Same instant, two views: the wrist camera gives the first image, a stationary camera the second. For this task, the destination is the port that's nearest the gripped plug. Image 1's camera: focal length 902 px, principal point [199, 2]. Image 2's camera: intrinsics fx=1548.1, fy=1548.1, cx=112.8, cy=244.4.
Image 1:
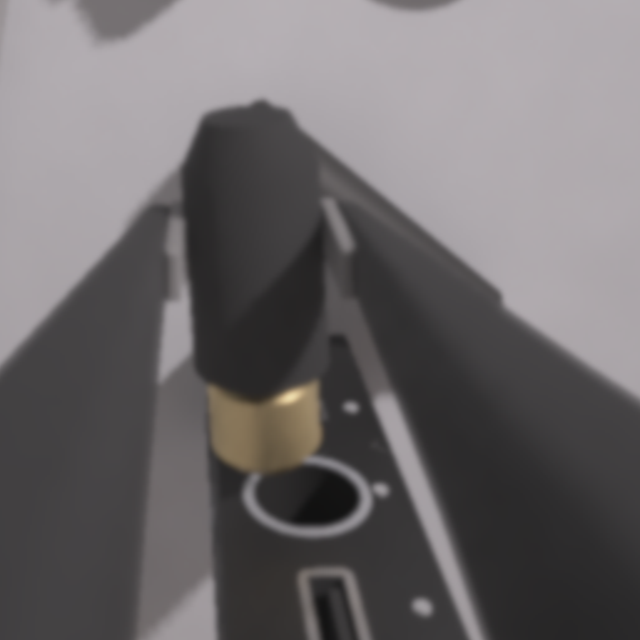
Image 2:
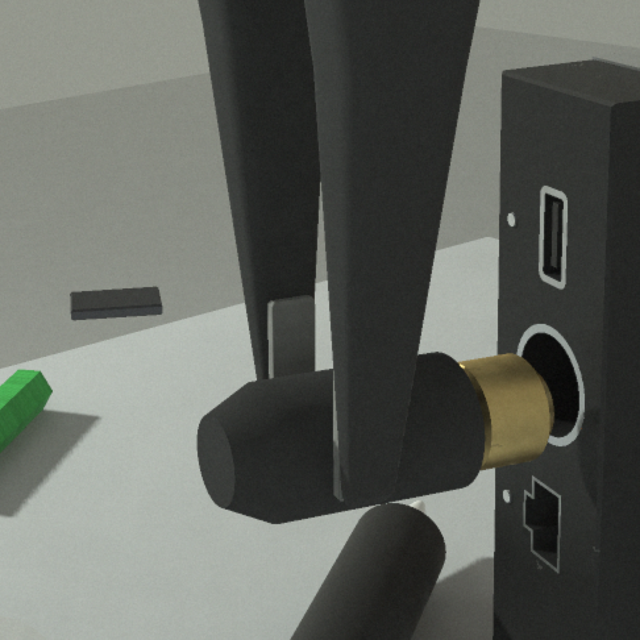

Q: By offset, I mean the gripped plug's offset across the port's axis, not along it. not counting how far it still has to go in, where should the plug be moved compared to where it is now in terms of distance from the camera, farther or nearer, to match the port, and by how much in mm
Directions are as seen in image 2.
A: farther, 5.3 mm

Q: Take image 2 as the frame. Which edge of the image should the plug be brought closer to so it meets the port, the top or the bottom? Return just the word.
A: top

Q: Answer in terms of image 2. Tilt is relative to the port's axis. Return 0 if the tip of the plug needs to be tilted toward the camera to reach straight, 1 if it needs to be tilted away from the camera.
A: 0

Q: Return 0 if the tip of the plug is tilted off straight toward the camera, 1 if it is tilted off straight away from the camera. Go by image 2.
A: 1
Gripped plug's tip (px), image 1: [266, 451]
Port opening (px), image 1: [306, 493]
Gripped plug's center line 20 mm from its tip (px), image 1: [258, 318]
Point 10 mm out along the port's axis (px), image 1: [306, 427]
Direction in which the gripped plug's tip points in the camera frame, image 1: [0.06, 0.99, 0.11]
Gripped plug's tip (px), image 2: [531, 404]
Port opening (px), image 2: [549, 384]
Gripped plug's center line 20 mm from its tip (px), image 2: [408, 426]
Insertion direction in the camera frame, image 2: [0.95, -0.14, 0.27]
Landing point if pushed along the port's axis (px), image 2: [571, 397]
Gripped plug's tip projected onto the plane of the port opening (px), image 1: [267, 495]
